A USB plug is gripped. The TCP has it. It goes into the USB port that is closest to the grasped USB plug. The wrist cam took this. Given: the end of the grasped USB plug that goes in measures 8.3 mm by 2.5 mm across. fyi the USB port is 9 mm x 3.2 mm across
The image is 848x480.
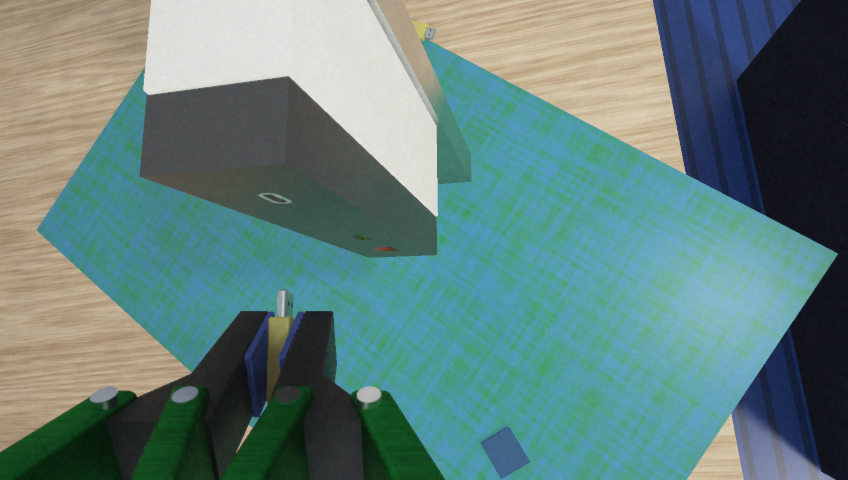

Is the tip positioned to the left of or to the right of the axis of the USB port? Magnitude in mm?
Right, 3 mm
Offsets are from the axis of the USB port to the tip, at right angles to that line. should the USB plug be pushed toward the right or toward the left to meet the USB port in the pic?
toward the left
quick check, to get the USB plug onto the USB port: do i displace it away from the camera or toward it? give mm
toward the camera, 6 mm
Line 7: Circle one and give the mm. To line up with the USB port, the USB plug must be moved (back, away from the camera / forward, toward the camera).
Forward, toward the camera, 6 mm
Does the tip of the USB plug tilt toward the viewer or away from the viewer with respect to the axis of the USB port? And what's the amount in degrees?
Away, 5.8°
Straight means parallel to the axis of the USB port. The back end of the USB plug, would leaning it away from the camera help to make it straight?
Yes
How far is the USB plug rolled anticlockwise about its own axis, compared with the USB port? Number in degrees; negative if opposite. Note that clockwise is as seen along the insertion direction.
-13.9
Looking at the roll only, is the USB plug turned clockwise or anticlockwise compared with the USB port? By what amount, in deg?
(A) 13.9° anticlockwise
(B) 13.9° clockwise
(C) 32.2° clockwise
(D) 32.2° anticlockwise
B
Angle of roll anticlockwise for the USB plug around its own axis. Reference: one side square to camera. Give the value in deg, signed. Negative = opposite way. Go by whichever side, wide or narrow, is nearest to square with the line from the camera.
14.6
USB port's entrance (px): (275, 198)
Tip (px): (285, 291)
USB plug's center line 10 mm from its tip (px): (284, 330)
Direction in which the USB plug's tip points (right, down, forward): [-0.05, -0.97, 0.26]
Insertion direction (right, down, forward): [-0.01, -0.99, 0.16]
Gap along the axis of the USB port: 23 mm
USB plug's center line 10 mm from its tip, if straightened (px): (284, 330)
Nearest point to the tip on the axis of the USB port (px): (271, 290)
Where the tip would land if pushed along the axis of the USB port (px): (288, 204)
